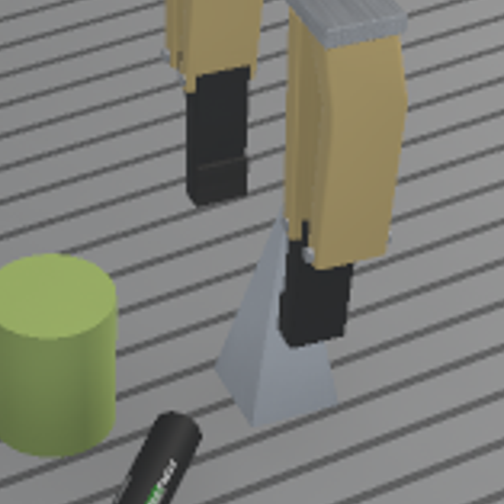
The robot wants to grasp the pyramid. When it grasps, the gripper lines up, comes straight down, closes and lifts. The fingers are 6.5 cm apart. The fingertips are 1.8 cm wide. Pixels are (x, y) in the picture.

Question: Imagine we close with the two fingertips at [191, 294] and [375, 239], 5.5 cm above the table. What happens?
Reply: It's held firmly, and lifts cleanly.
